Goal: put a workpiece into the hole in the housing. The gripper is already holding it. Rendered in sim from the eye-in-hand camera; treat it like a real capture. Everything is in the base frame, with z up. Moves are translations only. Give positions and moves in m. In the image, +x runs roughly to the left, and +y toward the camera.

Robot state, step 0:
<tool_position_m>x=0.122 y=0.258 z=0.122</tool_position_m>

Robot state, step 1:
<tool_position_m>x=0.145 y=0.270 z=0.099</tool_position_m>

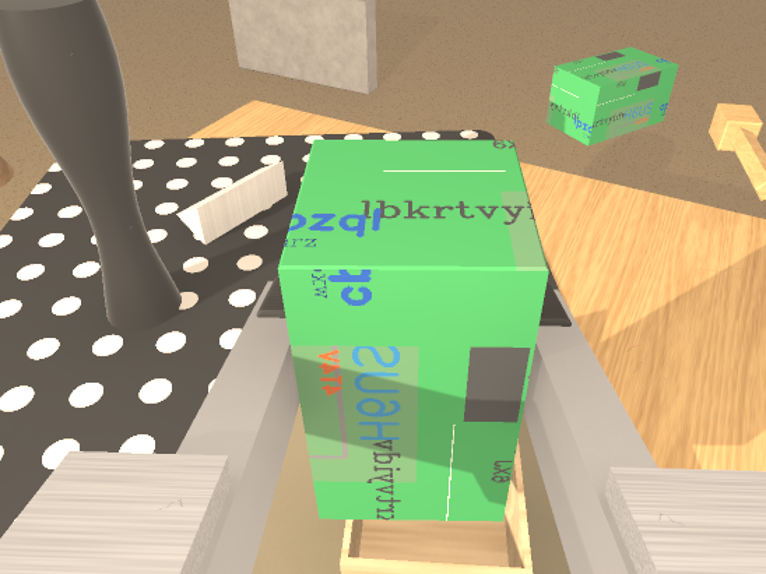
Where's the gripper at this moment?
x=0.145 y=0.270 z=0.099

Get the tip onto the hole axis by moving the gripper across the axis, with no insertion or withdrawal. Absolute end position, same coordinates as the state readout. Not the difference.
x=0.138 y=0.271 z=0.099
